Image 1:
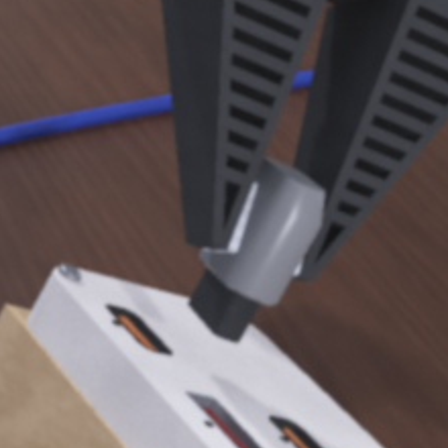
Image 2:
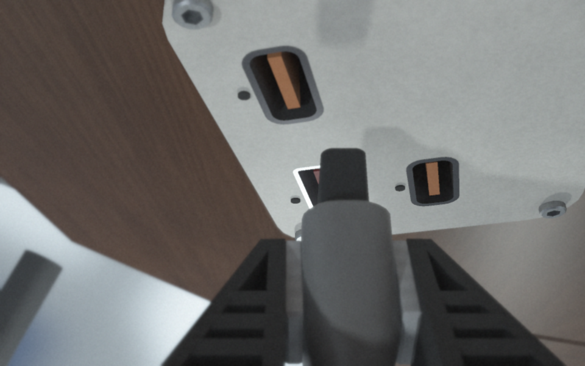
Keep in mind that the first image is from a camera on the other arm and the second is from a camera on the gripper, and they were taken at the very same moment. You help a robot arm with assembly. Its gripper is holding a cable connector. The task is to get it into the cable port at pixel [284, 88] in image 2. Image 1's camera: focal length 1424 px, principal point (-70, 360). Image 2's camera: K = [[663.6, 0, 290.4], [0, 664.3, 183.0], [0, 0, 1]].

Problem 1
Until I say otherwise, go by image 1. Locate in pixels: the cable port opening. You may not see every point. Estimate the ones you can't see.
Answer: (138, 329)
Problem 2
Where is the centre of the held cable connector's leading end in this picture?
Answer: (212, 323)
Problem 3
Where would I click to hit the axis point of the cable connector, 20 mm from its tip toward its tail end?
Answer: (259, 238)
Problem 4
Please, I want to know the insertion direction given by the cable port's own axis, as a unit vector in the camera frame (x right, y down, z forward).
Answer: [-0.42, 0.82, 0.38]
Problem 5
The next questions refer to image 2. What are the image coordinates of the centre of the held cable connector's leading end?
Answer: (340, 176)
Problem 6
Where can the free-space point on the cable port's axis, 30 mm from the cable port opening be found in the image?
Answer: (287, 271)
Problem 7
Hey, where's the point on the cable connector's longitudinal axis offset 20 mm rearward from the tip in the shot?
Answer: (346, 294)
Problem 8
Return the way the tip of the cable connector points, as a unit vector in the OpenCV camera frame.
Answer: [0.00, -0.85, 0.52]
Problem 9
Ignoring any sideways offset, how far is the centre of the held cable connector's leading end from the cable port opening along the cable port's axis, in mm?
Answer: 10.1 mm
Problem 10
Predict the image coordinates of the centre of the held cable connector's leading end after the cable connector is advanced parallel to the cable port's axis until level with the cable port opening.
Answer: (337, 123)
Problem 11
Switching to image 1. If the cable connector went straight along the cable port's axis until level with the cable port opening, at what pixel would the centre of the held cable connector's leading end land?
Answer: (188, 363)
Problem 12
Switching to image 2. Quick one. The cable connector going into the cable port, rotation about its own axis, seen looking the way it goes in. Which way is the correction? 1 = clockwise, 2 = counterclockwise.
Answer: 2
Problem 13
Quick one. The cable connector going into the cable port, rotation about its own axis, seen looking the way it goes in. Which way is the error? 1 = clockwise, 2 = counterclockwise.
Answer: 1
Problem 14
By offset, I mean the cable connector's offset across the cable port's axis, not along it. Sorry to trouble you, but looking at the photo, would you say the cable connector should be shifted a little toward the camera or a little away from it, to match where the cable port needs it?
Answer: toward
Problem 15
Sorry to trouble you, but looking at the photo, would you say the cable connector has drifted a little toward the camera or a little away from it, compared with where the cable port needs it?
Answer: away
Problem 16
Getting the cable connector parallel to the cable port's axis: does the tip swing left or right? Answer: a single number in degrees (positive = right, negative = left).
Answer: -1
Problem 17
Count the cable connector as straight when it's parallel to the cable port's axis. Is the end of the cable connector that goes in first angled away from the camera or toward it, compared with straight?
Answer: away
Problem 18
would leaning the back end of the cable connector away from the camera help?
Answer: yes
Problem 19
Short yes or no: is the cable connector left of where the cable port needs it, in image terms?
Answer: No
